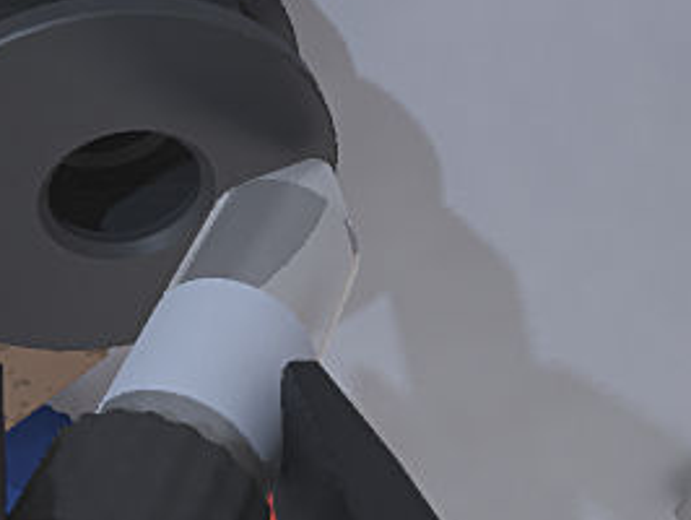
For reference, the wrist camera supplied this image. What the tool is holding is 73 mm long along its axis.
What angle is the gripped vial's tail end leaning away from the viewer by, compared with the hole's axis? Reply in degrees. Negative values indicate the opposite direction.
-20
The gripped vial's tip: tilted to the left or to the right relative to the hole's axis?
right
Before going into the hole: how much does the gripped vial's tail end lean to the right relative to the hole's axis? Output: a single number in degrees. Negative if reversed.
-26
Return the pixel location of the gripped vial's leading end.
(316, 173)
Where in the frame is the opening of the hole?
(126, 197)
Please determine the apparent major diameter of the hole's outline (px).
157
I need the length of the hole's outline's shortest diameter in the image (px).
108
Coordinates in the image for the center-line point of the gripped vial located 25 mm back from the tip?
(260, 289)
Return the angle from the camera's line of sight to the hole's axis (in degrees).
46
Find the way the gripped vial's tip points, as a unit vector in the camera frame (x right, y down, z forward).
[0.41, -0.47, 0.78]
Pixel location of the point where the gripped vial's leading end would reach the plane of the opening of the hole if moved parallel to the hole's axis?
(309, 156)
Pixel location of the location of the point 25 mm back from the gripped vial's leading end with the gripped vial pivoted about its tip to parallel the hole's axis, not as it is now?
(377, 327)
